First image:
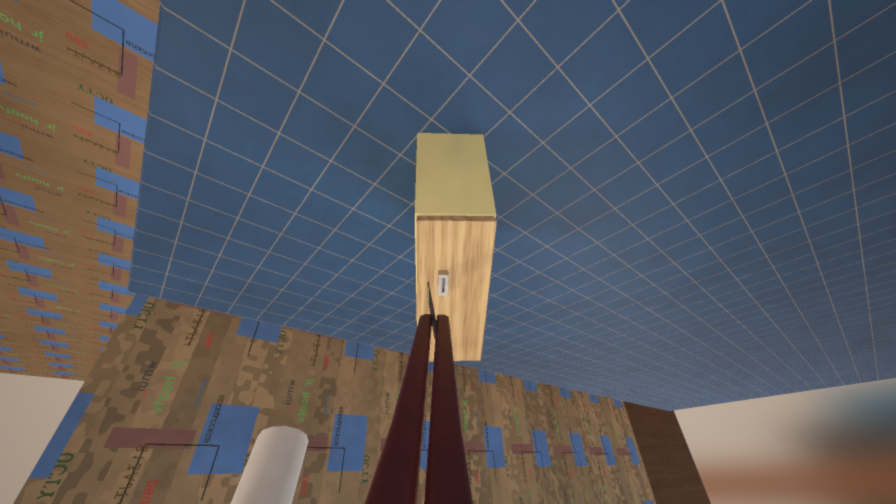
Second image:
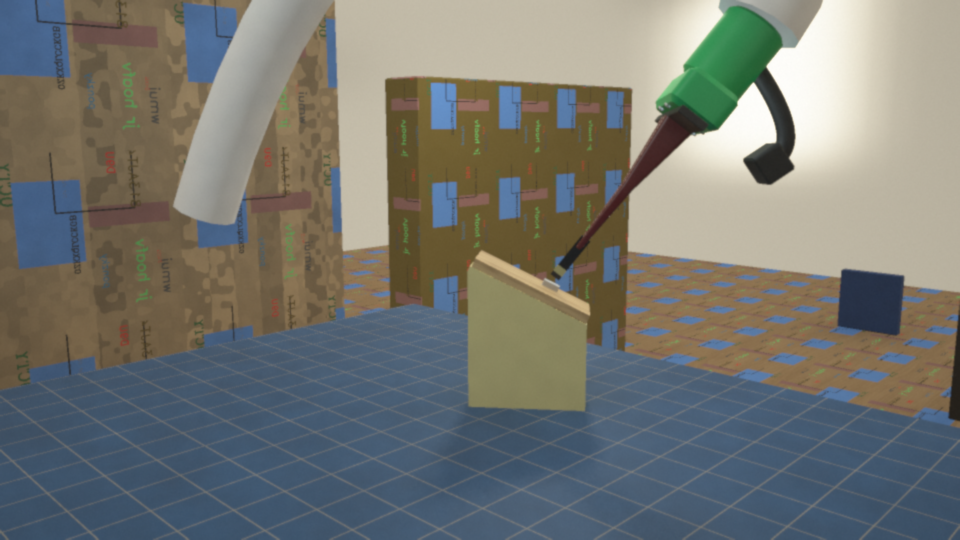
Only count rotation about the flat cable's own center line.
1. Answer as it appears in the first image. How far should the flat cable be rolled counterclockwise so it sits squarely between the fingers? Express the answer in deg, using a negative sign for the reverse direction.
1
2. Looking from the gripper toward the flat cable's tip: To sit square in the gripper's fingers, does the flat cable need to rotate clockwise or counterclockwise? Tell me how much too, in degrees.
counterclockwise, 1°
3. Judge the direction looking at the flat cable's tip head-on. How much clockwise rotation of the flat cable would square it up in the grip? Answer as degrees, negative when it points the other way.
1
